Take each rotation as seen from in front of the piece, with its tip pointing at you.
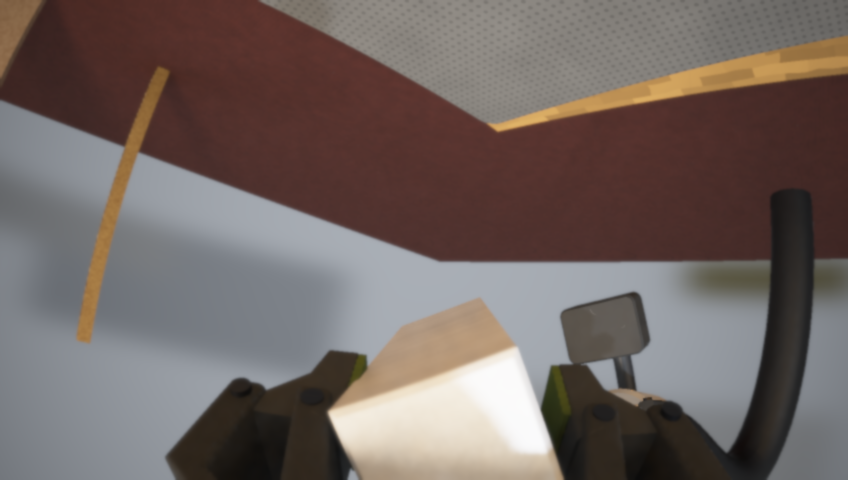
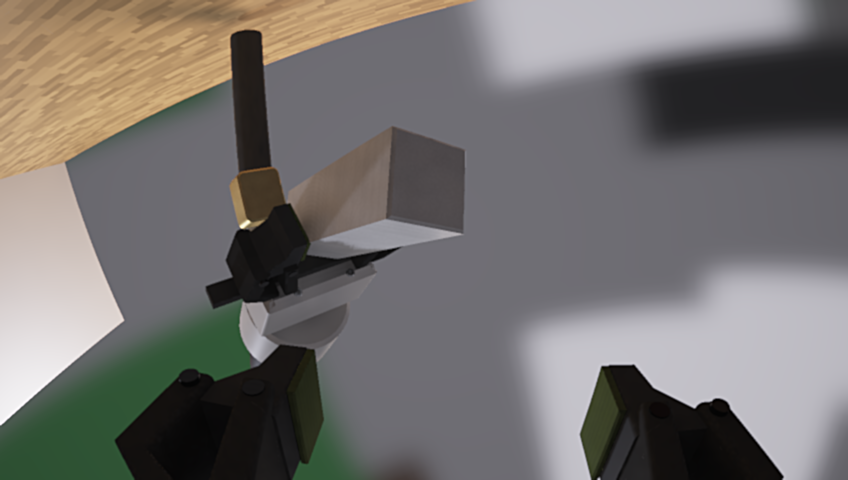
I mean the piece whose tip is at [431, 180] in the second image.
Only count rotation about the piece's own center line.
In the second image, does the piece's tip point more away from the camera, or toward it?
Toward
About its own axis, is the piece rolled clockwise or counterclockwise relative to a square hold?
Clockwise
